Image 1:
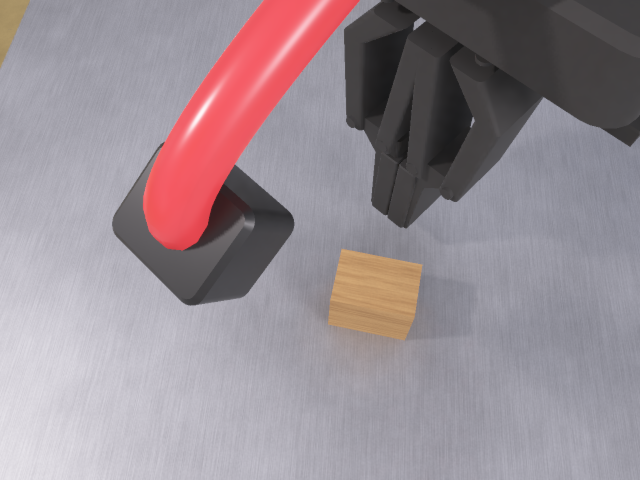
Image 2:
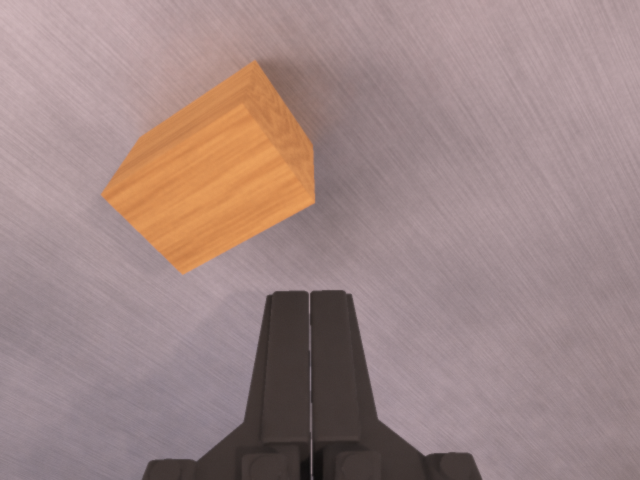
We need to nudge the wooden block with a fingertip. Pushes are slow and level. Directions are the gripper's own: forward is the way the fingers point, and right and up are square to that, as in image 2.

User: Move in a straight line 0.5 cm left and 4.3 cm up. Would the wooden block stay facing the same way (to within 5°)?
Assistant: No

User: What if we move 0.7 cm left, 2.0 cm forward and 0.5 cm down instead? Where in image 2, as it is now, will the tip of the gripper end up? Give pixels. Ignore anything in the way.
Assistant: [284, 290]

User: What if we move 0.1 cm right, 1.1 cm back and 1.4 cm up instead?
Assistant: [316, 323]

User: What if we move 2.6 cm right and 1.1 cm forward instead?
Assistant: [410, 298]

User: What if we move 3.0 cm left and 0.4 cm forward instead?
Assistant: [186, 321]

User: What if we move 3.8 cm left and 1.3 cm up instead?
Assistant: [141, 293]
